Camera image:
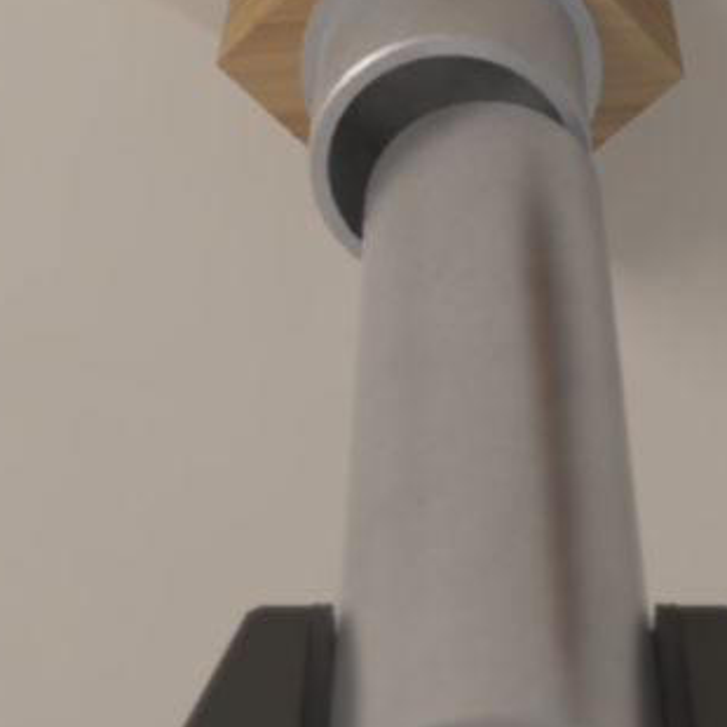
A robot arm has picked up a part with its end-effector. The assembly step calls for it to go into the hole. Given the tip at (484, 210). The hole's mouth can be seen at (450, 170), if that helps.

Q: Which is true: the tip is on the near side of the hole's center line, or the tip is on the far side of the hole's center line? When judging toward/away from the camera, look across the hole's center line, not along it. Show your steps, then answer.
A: Tip at (484, 210), hole at (450, 170)
Gap along the axis ≈ 3.7 mm
Pushed straight in, it lands at (483, 192)
Its miss has a component of 21.9 px to the far side
Scale that way ≈ 8.8 px/mm
Offset = 21.9 / 8.8 = 2.5 mm
Answer: far side

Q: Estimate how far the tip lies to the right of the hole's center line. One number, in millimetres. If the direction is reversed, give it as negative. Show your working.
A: Tip at (484, 210), hole at (450, 170)
Gap along the axis ≈ 3.7 mm
Pushed straight in, it lands at (483, 192)
Its miss has a component of 32.9 px right
Scale that way ≈ 9.82 px/mm
Offset = 32.9 / 9.82 = 3.4 mm
Answer: 3.4

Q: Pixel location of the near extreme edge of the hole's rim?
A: (448, 55)

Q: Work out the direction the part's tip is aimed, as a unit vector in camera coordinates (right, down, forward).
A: [0.00, -0.67, 0.75]

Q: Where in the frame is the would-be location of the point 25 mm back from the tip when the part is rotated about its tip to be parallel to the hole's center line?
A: (487, 350)
